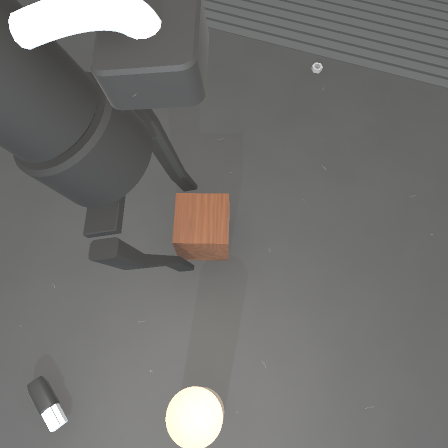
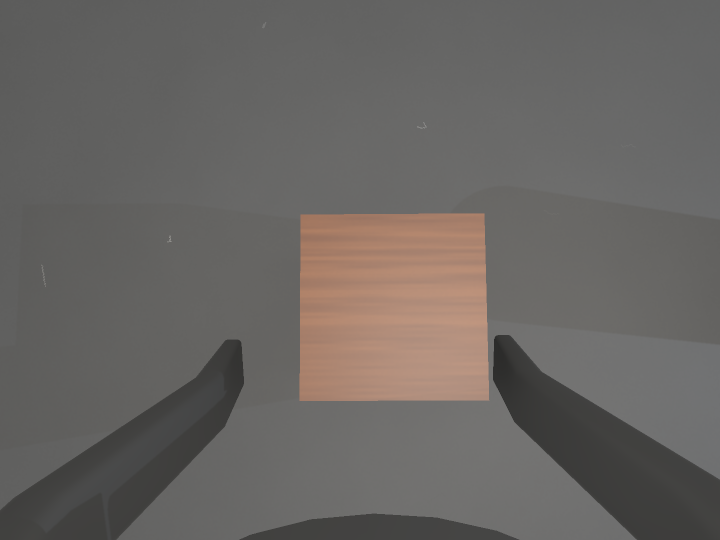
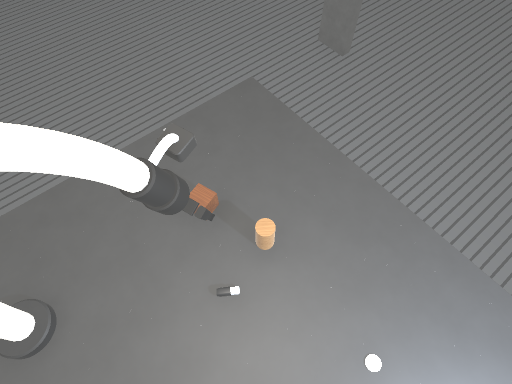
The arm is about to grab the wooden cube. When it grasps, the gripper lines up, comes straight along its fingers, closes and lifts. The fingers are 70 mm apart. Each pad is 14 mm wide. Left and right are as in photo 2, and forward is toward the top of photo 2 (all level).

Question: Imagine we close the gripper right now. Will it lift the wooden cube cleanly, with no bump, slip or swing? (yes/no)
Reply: yes
